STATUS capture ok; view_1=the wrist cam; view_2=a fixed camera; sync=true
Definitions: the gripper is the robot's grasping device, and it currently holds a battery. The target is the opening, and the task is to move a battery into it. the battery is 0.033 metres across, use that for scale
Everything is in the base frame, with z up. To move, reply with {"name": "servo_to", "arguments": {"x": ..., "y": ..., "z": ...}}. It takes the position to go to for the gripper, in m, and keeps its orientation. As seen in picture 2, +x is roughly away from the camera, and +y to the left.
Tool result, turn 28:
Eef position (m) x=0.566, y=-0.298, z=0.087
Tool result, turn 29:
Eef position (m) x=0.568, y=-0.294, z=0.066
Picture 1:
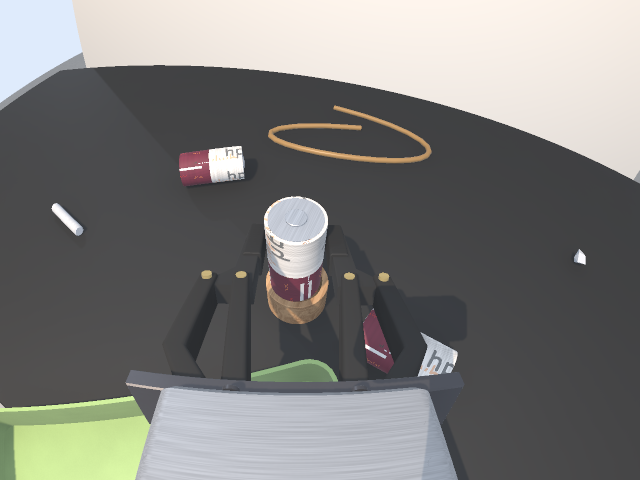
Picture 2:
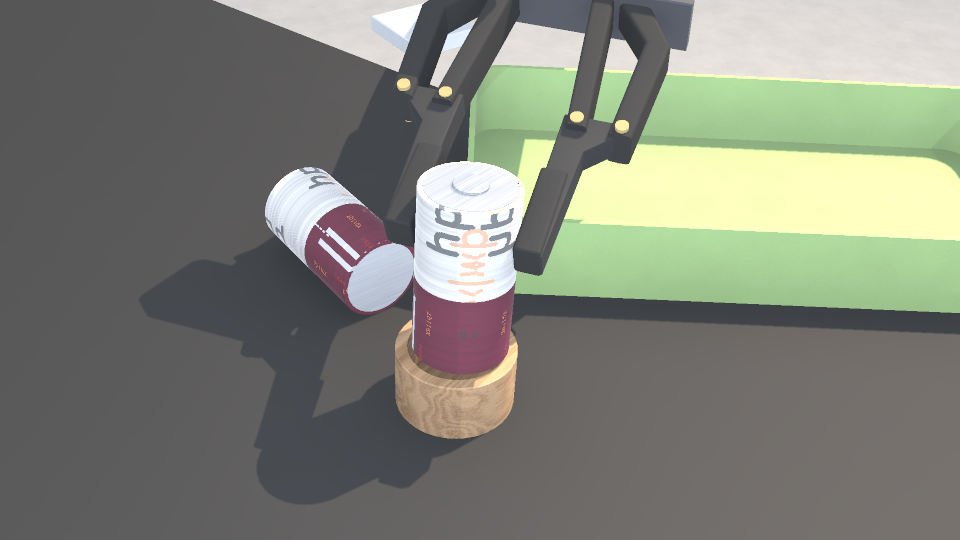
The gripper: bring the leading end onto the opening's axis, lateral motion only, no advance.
{"name": "servo_to", "arguments": {"x": 0.568, "y": -0.293, "z": 0.066}}
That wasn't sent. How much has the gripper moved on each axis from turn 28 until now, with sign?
x=0.002, y=0.004, z=-0.021
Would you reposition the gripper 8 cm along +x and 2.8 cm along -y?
{"name": "servo_to", "arguments": {"x": 0.648, "y": -0.322, "z": 0.066}}
